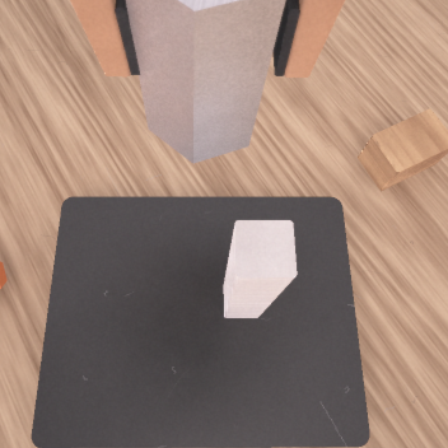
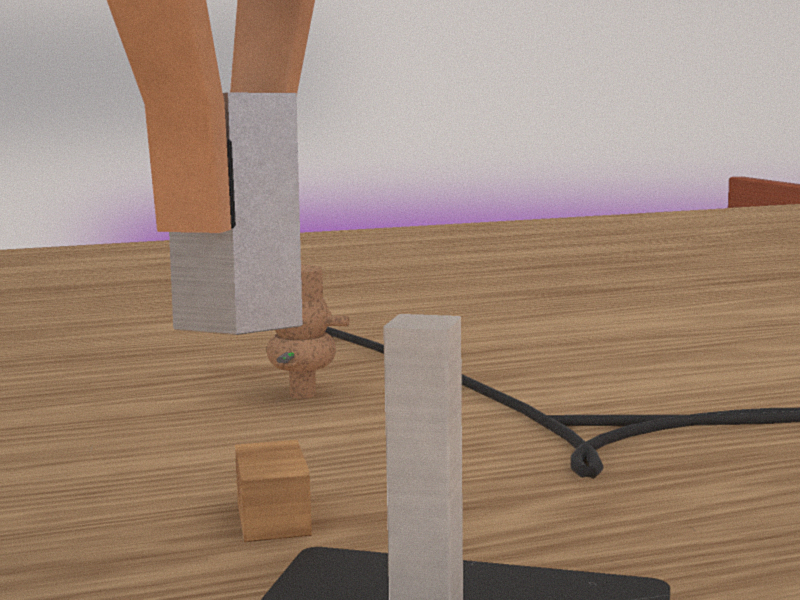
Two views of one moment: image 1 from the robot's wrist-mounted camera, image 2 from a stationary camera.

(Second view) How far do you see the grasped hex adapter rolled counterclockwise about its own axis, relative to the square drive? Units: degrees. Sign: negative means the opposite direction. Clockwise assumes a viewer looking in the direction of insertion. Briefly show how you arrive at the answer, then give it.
Across its leading end, its midline runs from (184, 317) to (298, 326)
Matched to the square drive, that would run from (178, 319) to (303, 324)
So it's rolled about 10° clockwise
=> -10

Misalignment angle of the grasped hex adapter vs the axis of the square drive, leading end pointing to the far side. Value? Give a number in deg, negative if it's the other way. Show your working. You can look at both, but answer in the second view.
If it were straight, the grasped hex adapter would be seen about 78° from end-on
It's seen about 80° from end-on
Its tail end leans 80 - 78 = 2° to the far side, so its leading end points to the near side
=> -2

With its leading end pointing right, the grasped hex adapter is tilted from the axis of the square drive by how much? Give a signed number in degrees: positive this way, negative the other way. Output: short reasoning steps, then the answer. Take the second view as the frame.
Leading end at (239, 321)
30 mm back along its center line: (234, 161)
If it were straight, that would be at (232, 161)
The difference has a component of 1.4 px right
At about 5.48 px/mm, that's 1.4 / 5.48 = 0.3 mm
Its tail end leans asin(0.3 / 30) = 1° that way, so its leading end points left
=> -1

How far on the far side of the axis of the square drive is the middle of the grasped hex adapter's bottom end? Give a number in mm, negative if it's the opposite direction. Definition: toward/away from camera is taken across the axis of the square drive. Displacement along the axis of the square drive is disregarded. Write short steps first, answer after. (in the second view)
The second view: leading end at (239, 321), square drive at (422, 321)
The first view: leading end at (203, 114), square drive at (265, 248)
Let g be the gap along the axis, d the offset away from the second view's camera, and s the offset to the right in the second view
s ≈ -34.8 mm
In the second view it looks 0.4 mm out along the axis: 0.98 g + 0.21 d + 0.02 s = 0.4
In the first view it looks -26.1 mm across the axis (right is positive): 0.71 d + 0.7 s = -26.1
Solving: g = 1.6 mm, d = -2.5 mm
=> -2.5

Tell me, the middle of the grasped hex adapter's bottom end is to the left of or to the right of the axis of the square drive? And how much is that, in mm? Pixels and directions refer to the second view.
34.8 mm left

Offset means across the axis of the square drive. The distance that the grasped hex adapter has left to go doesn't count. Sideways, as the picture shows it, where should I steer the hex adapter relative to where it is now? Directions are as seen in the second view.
Further right
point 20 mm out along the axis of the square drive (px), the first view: (280, 214)
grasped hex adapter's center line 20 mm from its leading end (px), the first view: (206, 52)
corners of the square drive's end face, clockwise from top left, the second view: (382, 327), (399, 313), (461, 316), (448, 330)
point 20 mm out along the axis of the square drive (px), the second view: (421, 218)
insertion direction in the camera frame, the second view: [0.02, 0.98, 0.19]
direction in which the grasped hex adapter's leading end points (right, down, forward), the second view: [0.01, 0.99, 0.16]
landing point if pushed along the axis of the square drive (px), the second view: (240, 330)
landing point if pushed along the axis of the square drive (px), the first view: (203, 118)

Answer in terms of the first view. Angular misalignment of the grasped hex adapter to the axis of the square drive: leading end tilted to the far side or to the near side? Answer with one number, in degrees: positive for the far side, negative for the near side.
0

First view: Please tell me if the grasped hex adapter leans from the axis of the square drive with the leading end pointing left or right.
left

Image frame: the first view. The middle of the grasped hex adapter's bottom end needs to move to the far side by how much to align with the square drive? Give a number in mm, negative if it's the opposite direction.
-30.1

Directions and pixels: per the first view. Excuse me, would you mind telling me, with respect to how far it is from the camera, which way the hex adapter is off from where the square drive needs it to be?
Too far from the camera
